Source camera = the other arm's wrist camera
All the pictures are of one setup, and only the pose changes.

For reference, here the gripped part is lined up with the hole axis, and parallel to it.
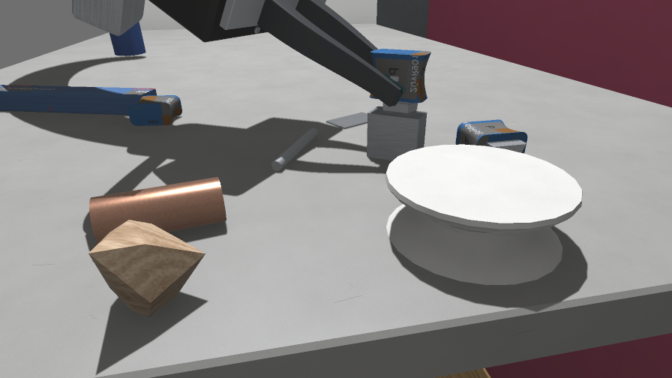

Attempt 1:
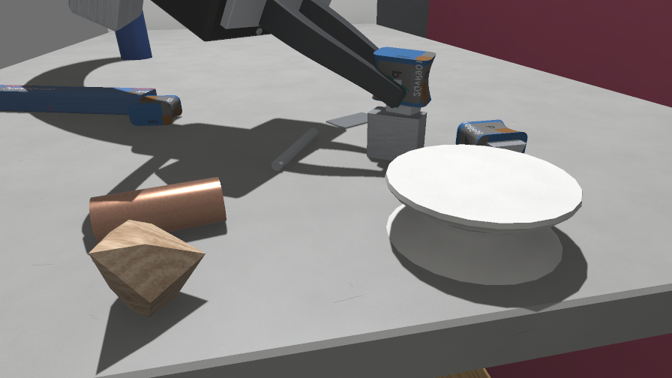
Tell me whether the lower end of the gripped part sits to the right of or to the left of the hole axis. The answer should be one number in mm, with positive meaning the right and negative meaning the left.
2.2

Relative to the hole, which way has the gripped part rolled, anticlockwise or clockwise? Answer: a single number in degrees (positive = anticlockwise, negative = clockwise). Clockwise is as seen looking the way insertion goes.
-1
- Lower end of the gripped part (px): (400, 110)
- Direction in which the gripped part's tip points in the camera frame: [0.02, 0.83, 0.56]

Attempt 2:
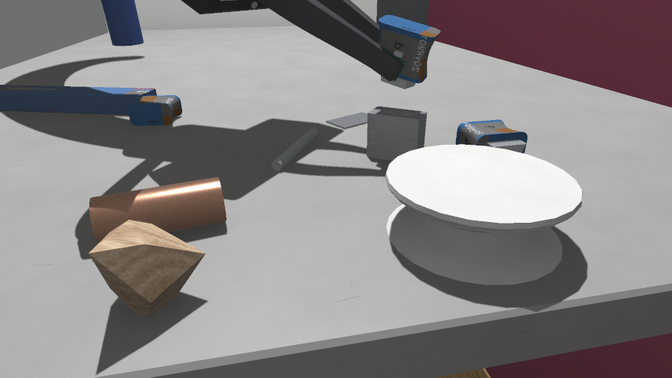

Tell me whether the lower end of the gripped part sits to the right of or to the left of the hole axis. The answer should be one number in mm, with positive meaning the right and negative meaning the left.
-2.6

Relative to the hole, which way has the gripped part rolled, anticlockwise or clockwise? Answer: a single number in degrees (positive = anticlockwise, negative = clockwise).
1
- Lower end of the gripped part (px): (395, 82)
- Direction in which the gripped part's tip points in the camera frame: [-0.14, 0.76, 0.64]

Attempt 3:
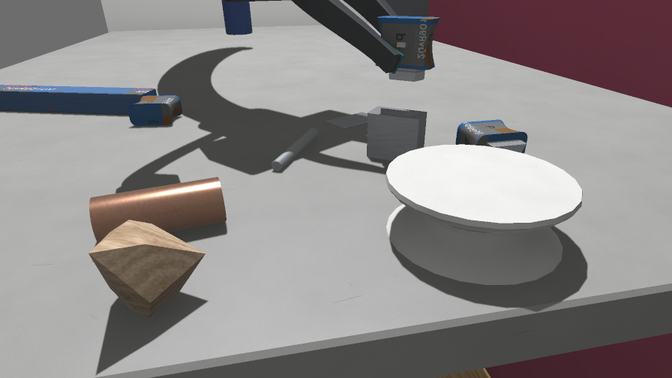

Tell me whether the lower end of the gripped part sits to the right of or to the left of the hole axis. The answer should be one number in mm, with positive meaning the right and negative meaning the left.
3.2

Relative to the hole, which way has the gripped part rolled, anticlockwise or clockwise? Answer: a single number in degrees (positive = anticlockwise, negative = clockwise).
-1
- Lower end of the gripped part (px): (403, 79)
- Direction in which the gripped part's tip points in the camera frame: [0.00, 0.90, 0.44]

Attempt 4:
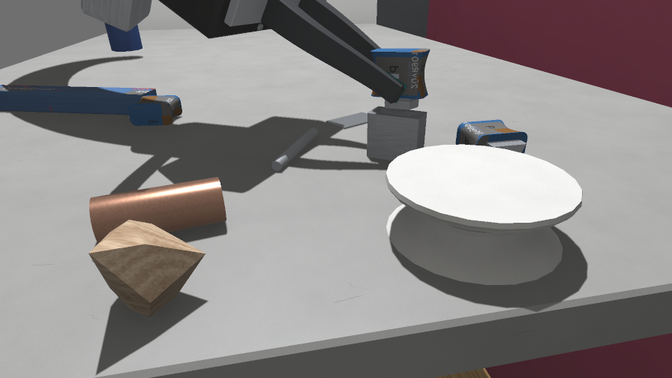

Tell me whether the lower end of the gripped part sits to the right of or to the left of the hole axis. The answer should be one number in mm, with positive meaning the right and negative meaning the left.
1.0

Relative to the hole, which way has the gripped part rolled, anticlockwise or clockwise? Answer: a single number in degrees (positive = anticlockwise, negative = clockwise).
1
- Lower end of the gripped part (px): (399, 107)
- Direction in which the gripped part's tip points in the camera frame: [0.04, 0.91, 0.42]

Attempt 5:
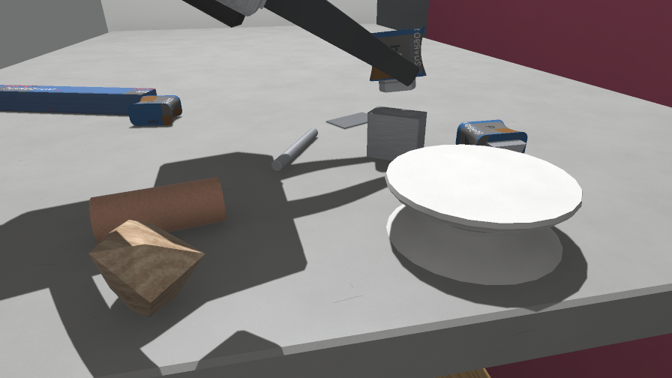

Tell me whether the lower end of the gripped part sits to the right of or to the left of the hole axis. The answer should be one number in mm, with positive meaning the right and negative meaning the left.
-0.3

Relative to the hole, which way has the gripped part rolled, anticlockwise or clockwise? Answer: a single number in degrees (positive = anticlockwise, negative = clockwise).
24
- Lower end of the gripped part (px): (398, 90)
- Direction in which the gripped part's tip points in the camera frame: [0.10, 0.93, 0.34]

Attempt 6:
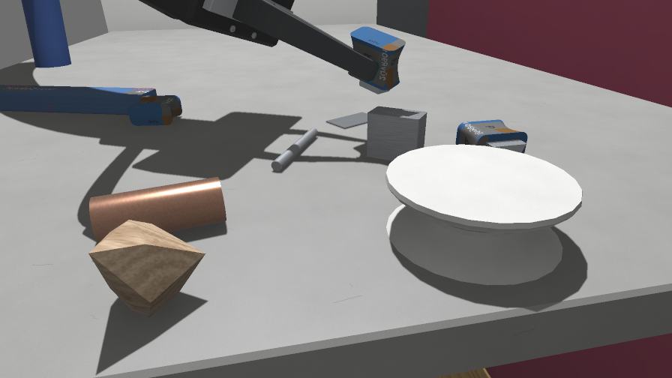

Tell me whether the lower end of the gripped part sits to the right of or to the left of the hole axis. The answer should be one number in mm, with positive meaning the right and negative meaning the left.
-18.8

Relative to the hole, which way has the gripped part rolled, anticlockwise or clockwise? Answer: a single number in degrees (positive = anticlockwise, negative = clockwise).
-13
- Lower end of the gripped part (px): (372, 87)
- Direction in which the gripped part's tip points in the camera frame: [-0.03, 0.70, 0.71]

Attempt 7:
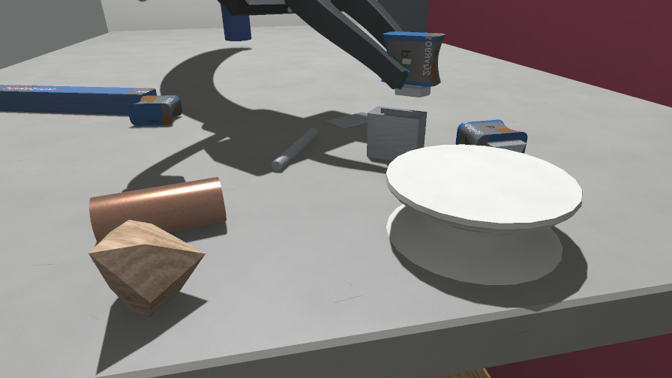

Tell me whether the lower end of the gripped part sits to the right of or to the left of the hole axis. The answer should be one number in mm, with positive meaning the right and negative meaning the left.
7.8

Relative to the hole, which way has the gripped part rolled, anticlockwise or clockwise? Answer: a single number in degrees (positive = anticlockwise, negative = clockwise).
-2
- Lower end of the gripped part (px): (409, 94)
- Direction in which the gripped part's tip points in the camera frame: [0.01, 0.90, 0.44]
